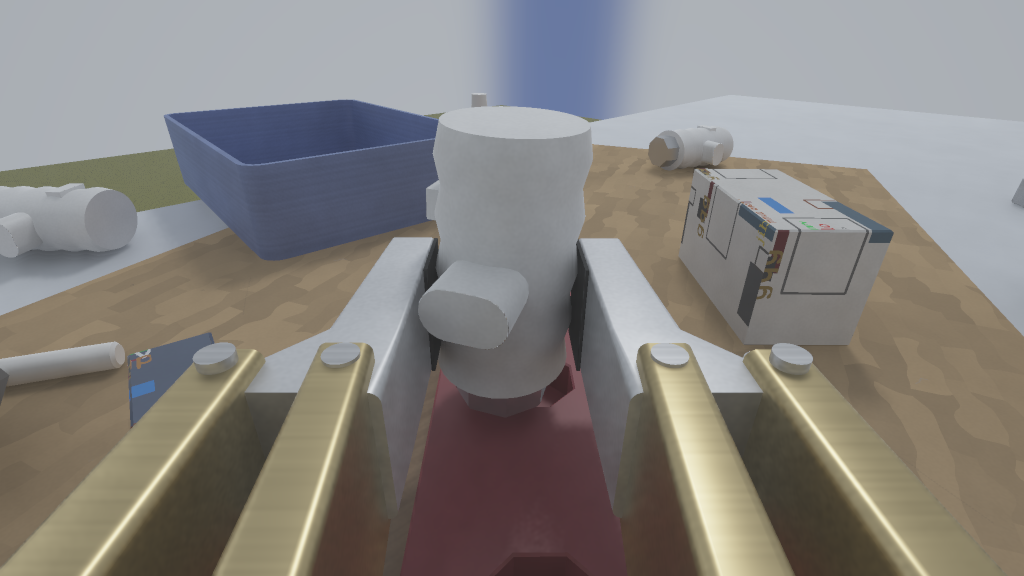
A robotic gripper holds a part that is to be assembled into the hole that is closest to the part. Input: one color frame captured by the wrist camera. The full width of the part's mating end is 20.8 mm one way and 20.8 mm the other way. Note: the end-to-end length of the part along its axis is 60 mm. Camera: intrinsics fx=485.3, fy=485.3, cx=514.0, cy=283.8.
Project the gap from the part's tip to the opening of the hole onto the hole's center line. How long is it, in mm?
3 mm
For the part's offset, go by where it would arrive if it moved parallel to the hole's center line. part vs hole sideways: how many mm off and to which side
7 mm, left
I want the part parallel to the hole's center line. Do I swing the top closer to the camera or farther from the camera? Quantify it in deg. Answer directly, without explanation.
Farther, 1°
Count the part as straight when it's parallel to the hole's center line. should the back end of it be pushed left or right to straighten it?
left
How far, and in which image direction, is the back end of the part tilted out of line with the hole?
3° to the right
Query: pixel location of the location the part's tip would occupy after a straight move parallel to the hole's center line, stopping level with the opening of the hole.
[501, 396]
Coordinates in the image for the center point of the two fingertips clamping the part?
[506, 286]
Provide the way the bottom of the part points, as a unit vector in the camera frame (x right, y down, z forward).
[-0.06, 0.87, 0.48]
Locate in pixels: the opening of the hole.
[529, 376]
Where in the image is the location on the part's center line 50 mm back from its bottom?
[512, 177]
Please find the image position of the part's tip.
[501, 384]
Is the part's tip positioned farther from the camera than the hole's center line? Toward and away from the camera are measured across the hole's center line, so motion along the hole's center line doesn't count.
No
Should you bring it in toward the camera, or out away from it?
Out away from it
